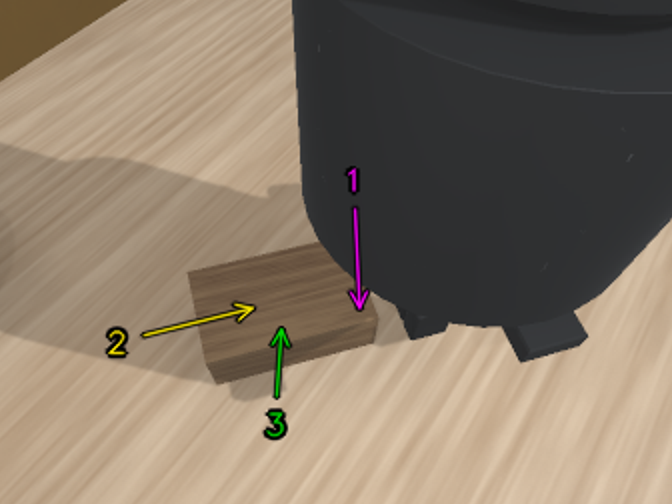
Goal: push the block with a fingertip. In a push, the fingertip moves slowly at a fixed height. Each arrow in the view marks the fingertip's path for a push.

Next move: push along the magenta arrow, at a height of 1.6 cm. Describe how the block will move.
It slides, and turns clockwise by about 40° (seen from above).
